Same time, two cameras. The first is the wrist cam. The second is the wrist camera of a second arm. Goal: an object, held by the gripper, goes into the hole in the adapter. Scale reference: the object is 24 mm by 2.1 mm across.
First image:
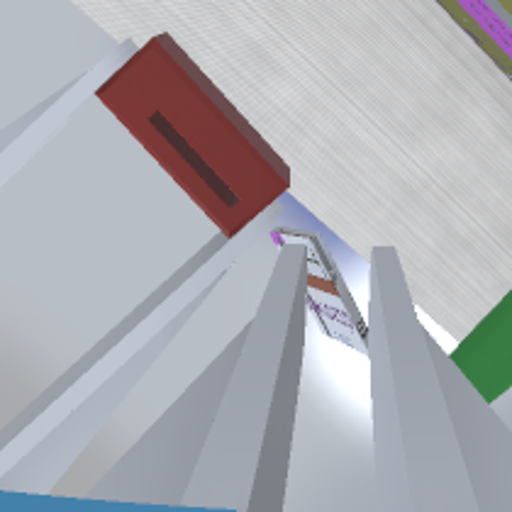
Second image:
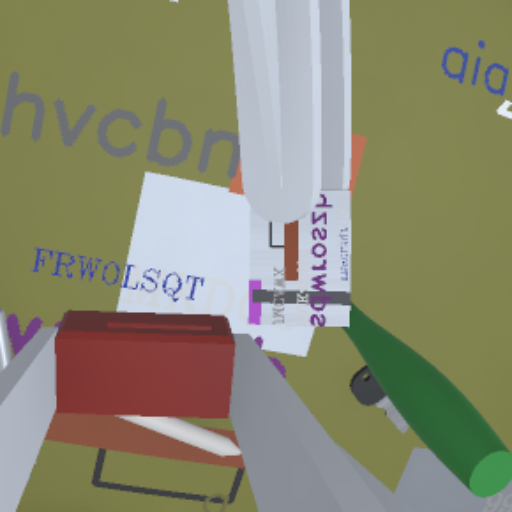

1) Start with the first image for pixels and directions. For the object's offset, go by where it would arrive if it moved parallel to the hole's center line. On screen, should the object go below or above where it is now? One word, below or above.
above

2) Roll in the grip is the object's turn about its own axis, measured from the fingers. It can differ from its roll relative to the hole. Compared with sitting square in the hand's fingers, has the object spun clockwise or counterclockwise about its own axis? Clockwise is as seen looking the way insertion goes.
Counterclockwise

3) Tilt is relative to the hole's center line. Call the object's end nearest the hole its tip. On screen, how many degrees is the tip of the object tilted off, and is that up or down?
13°, down

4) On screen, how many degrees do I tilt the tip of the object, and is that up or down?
13°, up

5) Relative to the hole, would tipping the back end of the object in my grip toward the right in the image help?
No

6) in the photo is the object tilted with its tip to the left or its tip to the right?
left

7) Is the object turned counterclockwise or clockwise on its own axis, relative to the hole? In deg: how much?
Clockwise, 15°

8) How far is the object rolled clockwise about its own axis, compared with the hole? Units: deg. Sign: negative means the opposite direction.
15

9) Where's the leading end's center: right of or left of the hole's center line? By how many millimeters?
Right, 21 mm

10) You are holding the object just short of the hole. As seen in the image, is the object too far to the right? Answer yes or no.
Yes
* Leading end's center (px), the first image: [299, 280]
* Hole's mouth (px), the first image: [194, 159]
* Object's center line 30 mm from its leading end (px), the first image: [342, 295]
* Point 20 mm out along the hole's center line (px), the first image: [182, 180]
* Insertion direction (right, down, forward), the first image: [0.03, -0.23, 0.97]
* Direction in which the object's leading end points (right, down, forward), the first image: [-0.22, 0.00, 0.98]
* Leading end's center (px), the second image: [298, 325]
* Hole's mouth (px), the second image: [159, 326]
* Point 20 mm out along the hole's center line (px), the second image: [162, 242]
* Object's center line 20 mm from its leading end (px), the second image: [300, 240]
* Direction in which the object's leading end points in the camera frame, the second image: [-0.03, 1.00, 0.00]
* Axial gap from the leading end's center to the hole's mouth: 1 mm
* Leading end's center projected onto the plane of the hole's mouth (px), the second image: [298, 331]
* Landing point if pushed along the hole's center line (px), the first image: [299, 278]

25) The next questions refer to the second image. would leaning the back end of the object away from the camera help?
no

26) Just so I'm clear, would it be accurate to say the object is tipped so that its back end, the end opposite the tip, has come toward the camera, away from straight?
No
